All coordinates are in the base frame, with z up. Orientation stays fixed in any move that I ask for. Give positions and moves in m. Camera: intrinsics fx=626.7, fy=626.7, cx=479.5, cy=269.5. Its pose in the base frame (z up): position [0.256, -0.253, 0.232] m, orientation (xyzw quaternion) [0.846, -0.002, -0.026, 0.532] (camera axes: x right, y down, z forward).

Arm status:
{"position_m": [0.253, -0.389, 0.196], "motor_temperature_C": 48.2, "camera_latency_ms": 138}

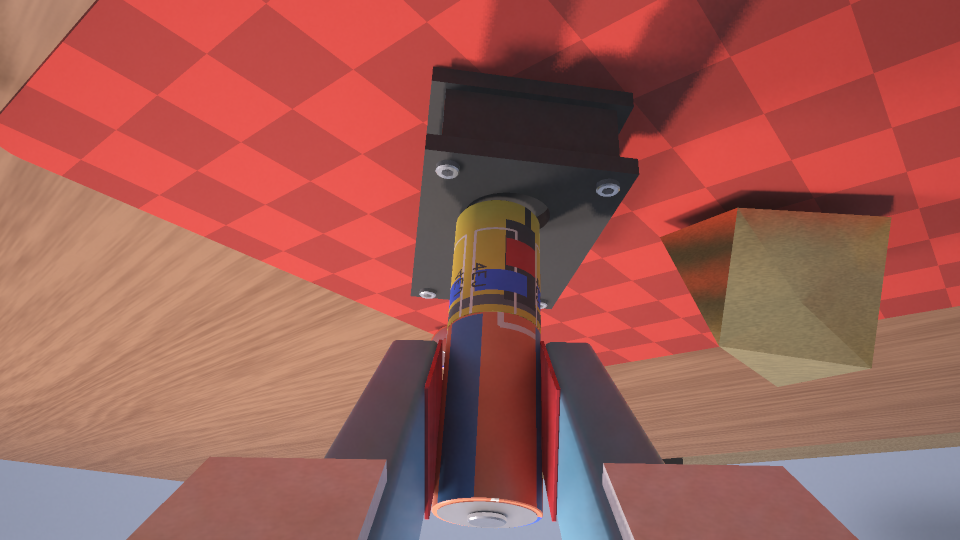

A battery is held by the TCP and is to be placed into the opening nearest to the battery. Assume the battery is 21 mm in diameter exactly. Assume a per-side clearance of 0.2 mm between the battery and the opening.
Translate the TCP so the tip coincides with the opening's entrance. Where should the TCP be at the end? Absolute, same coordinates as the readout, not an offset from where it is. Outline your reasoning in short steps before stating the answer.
Now at [0.253, -0.389, 0.196]
Move by [0.002, 0.001, -0.003]
x: 0.253 + 0.002 = 0.255
y: -0.389 + 0.001 = -0.388
z: 0.196 - 0.003 = 0.193
So: [0.255, -0.388, 0.193]
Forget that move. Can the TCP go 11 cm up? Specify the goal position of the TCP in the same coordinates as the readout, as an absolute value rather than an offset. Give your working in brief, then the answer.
Now at [0.253, -0.389, 0.196]
Move by [0.000, 0.000, 0.110]
x: 0.253 + 0.000 = 0.253
y: -0.389 + 0.000 = -0.389
z: 0.196 + 0.110 = 0.306
So: [0.253, -0.389, 0.306]
